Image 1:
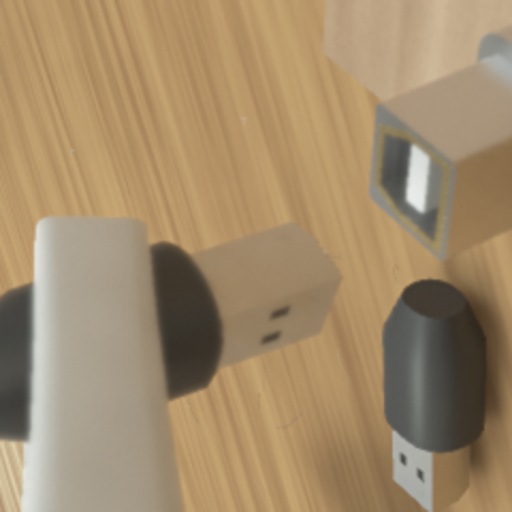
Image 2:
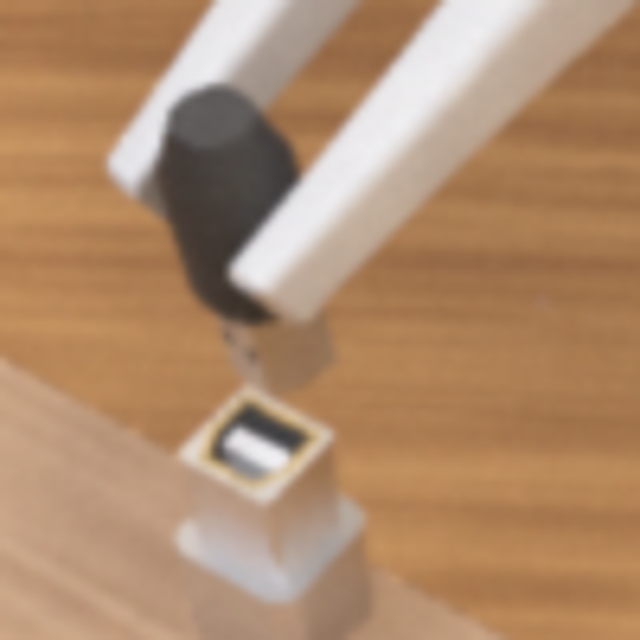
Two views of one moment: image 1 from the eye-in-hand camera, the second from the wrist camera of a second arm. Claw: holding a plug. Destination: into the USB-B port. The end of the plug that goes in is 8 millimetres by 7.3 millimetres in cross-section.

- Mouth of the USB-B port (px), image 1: (410, 181)
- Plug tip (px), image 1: (310, 272)
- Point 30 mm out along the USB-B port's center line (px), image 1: (111, 312)
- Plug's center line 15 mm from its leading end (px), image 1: (155, 324)
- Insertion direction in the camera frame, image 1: [0.89, -0.34, 0.31]
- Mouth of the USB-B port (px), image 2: (255, 444)
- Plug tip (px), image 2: (282, 364)
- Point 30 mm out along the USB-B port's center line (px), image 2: (219, 228)
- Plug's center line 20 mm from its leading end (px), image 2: (239, 215)
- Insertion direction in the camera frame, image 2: [0.00, 0.53, 0.85]
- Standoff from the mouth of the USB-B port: 11.8 mm
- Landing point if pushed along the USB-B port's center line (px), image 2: (294, 445)
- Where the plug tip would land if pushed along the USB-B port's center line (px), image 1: (421, 222)

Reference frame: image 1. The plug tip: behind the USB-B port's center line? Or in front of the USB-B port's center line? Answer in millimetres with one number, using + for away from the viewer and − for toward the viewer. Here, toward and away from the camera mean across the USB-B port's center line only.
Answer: +1.2

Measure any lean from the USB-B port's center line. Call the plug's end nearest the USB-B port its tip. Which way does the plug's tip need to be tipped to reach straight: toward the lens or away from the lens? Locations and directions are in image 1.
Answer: Toward the lens, by 2°.

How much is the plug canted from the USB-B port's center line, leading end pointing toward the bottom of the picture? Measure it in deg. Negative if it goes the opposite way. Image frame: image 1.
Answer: +5

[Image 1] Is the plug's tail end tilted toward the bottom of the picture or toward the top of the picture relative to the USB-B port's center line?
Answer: Up

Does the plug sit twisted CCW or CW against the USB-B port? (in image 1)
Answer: It sits twisted 12° CW.

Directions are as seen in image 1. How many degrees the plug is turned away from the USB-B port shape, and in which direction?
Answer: 12° clockwise

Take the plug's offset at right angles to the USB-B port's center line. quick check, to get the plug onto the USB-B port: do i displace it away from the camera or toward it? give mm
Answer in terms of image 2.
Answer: away from the camera, 1.0 mm

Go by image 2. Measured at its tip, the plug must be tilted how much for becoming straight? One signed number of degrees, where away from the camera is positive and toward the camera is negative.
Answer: +2°

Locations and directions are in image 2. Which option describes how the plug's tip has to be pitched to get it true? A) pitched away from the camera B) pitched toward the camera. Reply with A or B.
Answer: A
